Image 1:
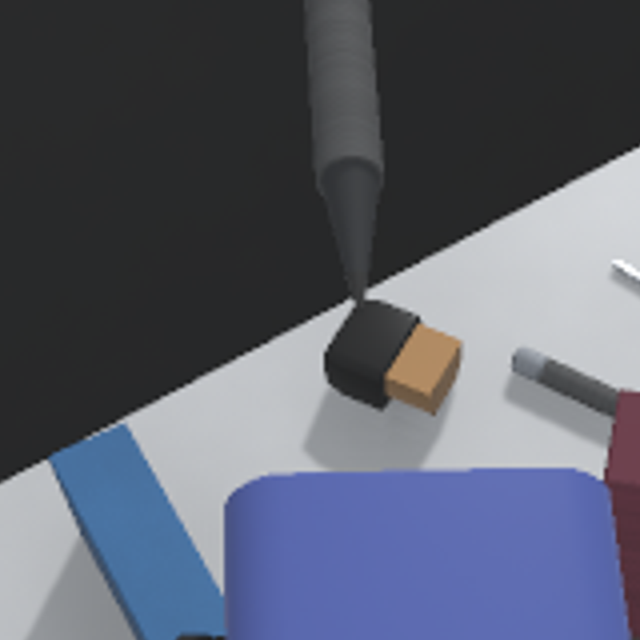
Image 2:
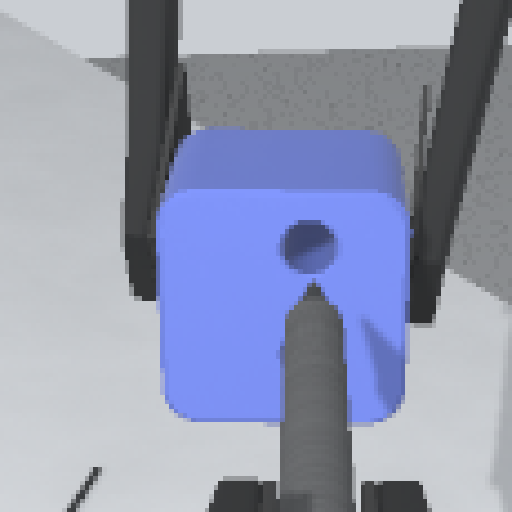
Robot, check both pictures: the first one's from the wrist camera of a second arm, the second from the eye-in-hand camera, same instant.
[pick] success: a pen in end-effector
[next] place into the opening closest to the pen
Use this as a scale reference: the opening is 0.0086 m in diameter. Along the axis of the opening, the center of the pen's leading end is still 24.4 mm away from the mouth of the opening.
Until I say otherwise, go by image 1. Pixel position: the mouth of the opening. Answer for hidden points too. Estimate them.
[377, 515]
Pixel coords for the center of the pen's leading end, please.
[359, 311]
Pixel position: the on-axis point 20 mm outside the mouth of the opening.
[367, 361]
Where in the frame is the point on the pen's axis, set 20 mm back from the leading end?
[349, 171]
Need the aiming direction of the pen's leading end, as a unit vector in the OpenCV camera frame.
[0.08, 0.91, -0.41]
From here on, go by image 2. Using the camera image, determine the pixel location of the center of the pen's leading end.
[313, 282]
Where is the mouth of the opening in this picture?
[309, 249]
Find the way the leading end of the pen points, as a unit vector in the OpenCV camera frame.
[-0.03, -0.44, 0.90]
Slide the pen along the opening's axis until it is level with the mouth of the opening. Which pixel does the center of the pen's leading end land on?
[314, 229]
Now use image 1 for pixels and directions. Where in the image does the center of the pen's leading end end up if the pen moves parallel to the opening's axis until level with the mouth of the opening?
[371, 498]
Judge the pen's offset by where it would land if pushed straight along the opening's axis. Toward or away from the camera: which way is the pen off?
Toward the camera
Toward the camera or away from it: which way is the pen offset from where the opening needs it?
Toward
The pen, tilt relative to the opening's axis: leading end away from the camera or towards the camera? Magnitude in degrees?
1° away
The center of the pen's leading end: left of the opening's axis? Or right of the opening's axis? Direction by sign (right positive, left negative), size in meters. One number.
-0.001
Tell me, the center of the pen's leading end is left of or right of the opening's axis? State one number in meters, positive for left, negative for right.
0.001
